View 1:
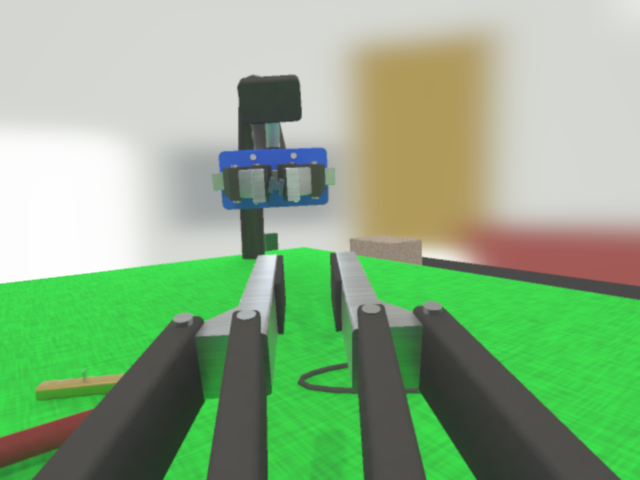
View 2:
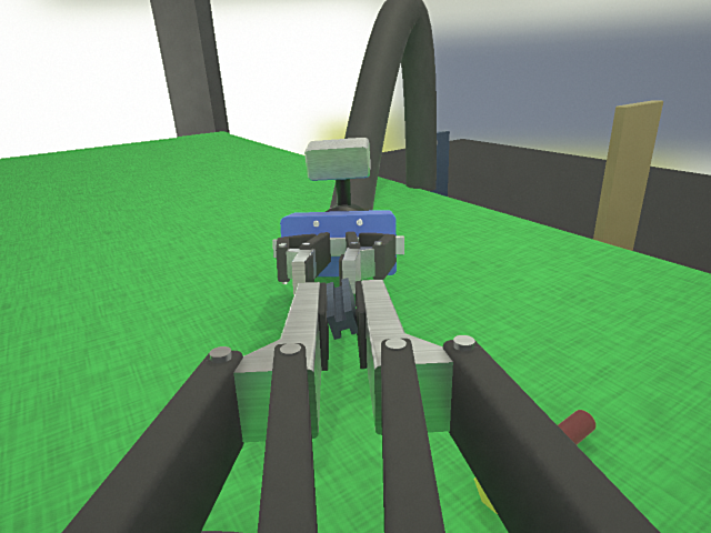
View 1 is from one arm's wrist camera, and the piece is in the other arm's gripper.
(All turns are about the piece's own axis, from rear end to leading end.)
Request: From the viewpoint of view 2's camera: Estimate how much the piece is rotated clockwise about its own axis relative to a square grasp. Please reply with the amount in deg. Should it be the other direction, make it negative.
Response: -14
